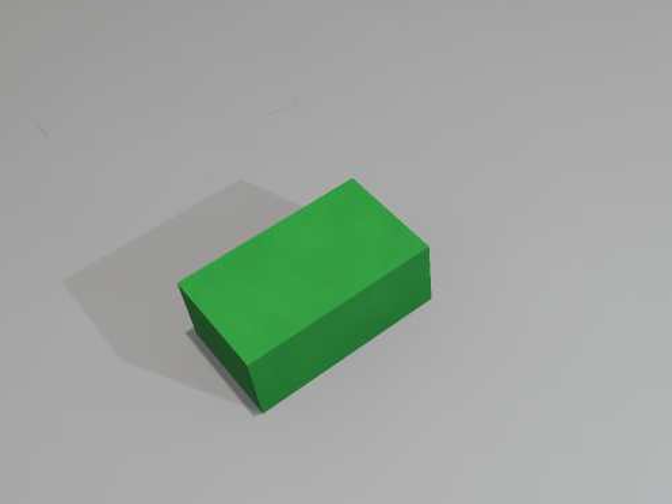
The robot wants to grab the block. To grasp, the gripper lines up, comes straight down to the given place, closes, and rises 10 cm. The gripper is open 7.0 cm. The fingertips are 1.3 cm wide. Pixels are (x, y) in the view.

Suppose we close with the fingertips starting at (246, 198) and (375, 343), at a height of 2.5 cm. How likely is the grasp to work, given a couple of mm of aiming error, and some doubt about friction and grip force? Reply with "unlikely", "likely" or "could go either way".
could go either way
